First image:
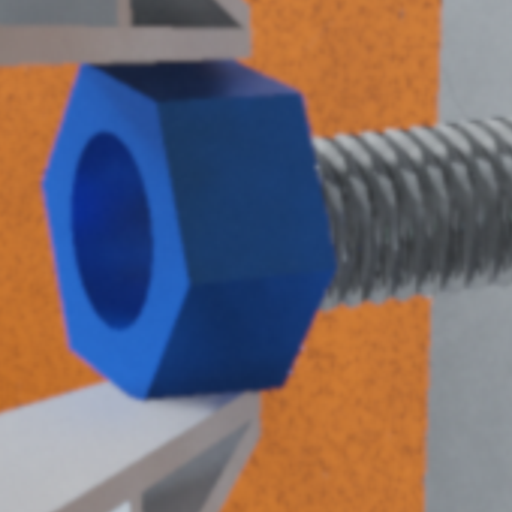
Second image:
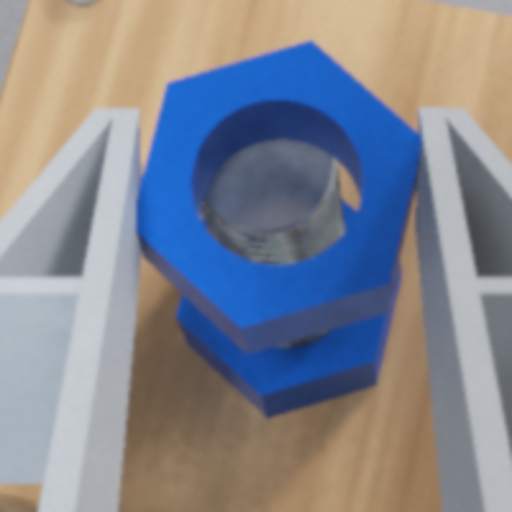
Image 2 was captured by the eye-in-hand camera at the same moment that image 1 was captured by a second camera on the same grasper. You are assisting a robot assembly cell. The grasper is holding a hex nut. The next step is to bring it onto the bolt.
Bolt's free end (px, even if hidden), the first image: (259, 231)
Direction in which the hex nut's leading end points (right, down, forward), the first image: [0.90, -0.04, 0.44]
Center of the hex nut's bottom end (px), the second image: (281, 217)
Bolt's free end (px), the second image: (263, 164)
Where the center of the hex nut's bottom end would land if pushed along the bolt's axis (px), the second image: (283, 227)
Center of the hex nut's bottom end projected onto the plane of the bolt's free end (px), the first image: (291, 212)
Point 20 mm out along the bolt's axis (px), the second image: (244, 68)
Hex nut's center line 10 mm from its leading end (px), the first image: (113, 230)

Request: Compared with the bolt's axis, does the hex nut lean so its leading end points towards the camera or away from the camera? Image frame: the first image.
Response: Away
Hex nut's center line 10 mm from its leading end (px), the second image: (276, 182)
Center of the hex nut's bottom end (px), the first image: (255, 216)

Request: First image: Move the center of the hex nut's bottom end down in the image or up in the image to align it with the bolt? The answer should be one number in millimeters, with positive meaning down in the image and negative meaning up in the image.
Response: 1

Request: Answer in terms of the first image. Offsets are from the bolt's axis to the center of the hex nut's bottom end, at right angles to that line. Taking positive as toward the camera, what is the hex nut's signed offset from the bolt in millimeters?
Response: +5 mm

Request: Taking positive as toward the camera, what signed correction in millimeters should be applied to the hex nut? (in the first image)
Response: -5 mm
